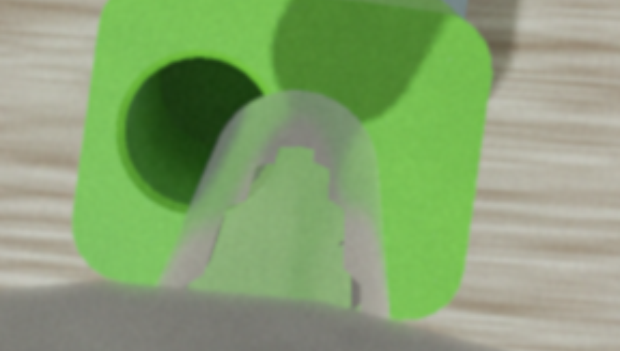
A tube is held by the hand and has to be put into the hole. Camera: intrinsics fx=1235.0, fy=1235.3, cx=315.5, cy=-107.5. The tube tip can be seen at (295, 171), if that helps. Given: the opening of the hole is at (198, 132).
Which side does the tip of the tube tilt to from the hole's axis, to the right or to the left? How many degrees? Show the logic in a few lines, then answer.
Tip at (295, 171)
50 mm back along its center line: (278, 274)
If it were straight, that would be at (290, 259)
The difference has a component of 11.8 px to the left
At about 7.56 px/mm, that's 11.8 / 7.56 = 1.6 mm
Its back end leans asin(1.6 / 50) = 2° that way, so its tip points to the right
Answer: 2° right
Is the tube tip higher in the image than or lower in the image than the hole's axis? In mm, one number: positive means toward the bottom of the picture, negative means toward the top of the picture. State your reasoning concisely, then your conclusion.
Tip at (295, 171), hole at (198, 132)
Gap along the axis ≈ 31.5 mm
Pushed straight in, it lands at (297, 134)
Its miss has a component of 1.8 px toward the bottom of the picture
Scale that way ≈ 5.04 px/mm
Offset = 1.8 / 5.04 = 0.4 mm
Answer: 0.4
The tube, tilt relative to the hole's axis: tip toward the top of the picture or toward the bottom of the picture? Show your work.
Tip at (295, 171)
50 mm back along its center line: (278, 274)
If it were straight, that would be at (290, 259)
The difference has a component of 14.9 px toward the bottom of the picture
At about 7.55 px/mm, that's 14.9 / 7.55 = 2.0 mm
Its back end leans asin(2.0 / 50) = 2° that way, so its tip points toward the top of the picture
Answer: Up
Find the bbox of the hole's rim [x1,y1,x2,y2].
[123, 57, 274, 207]
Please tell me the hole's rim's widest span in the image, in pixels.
151
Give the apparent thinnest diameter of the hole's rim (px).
149
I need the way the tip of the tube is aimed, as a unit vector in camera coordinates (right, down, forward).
[0.03, -0.05, 1.00]
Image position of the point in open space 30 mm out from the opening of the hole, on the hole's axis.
(182, 167)
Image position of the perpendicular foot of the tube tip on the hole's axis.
(181, 169)
